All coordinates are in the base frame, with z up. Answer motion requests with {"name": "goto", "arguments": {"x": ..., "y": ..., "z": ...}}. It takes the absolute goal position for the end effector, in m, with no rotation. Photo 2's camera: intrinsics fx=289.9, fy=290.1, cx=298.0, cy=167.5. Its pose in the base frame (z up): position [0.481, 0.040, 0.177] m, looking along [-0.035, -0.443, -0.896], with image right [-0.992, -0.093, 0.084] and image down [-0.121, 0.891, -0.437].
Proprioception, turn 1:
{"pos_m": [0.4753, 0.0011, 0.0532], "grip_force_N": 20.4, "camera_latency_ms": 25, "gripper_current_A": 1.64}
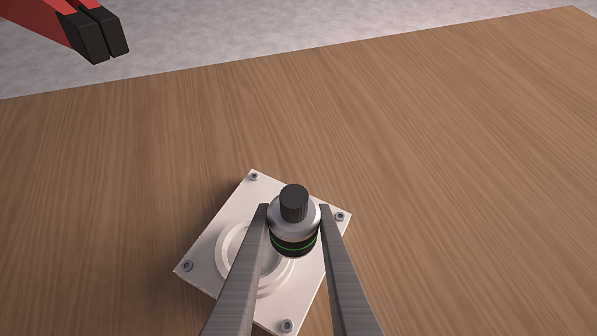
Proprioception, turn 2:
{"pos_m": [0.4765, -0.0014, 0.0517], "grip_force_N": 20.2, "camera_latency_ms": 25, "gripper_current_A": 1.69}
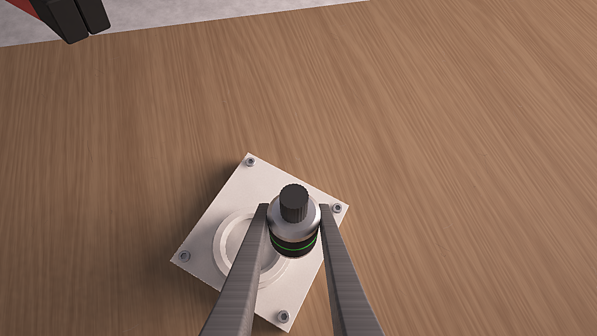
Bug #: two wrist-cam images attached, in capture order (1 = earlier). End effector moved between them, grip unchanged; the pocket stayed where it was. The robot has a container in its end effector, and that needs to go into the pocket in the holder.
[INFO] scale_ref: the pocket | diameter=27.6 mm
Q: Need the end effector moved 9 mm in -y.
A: {"name": "goto", "arguments": {"x": 0.4765, "y": -0.0104, "z": 0.0517}}
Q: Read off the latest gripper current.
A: 1.69 A
